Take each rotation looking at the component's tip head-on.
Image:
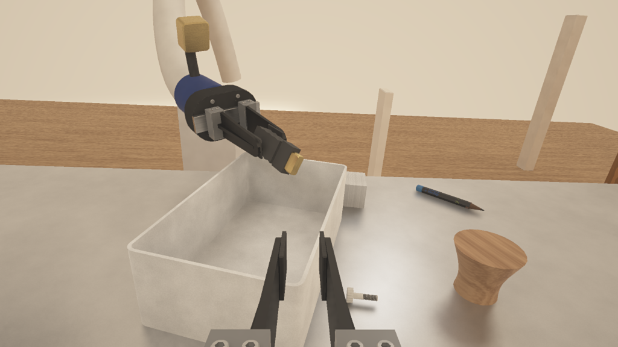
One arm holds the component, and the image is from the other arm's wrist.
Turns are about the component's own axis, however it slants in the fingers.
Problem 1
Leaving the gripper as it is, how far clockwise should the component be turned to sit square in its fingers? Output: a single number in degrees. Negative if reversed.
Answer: -31
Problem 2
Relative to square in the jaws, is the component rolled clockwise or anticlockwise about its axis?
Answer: Clockwise
